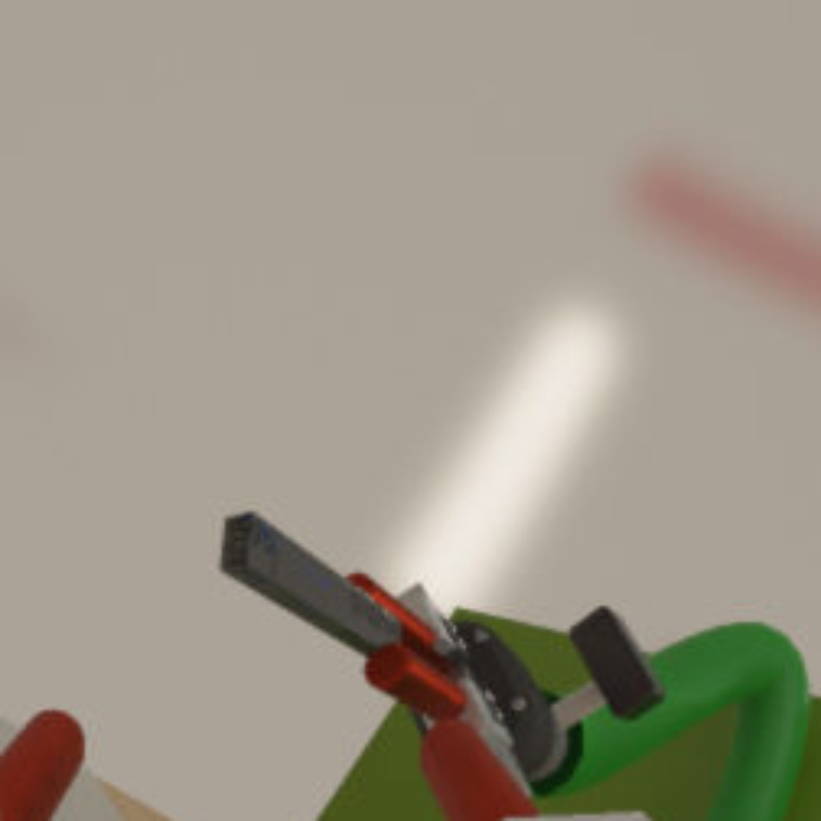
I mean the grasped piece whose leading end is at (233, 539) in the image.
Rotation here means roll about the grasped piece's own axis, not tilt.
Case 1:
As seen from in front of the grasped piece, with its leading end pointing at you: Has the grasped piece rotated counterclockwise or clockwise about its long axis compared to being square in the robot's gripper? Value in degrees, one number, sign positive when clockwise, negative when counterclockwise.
28
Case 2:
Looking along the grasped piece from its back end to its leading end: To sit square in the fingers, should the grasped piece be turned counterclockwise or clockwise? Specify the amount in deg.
clockwise, 28°
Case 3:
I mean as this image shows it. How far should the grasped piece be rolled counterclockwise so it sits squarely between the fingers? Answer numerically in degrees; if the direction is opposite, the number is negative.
28
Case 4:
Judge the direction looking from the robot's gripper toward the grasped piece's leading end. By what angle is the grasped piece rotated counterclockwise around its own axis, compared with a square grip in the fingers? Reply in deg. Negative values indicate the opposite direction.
28
